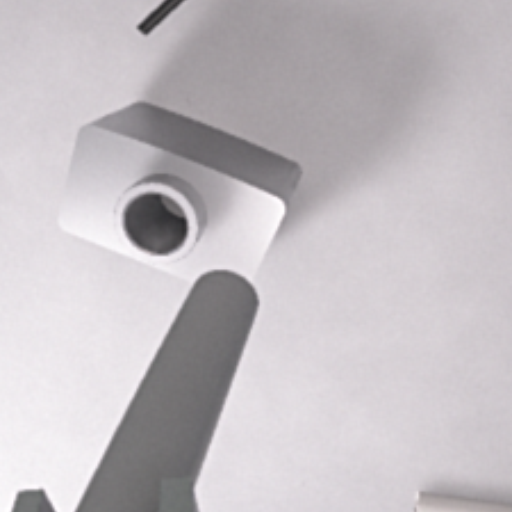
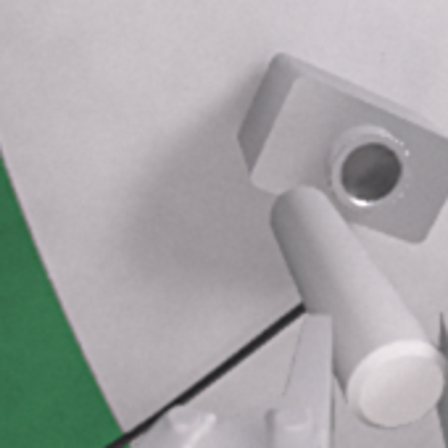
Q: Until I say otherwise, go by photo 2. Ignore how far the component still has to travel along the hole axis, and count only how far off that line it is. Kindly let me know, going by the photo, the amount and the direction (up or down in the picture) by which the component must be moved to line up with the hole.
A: Down, 6.3 mm
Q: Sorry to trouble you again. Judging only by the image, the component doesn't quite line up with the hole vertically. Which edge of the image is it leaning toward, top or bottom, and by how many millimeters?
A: Top, 6.3 mm
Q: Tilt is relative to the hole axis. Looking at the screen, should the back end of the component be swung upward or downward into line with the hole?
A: downward
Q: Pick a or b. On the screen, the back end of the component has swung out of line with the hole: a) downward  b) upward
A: b
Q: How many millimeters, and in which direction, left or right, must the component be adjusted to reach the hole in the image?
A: 36.2 mm, right
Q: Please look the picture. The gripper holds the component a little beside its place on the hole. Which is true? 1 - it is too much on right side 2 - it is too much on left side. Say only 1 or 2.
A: 2
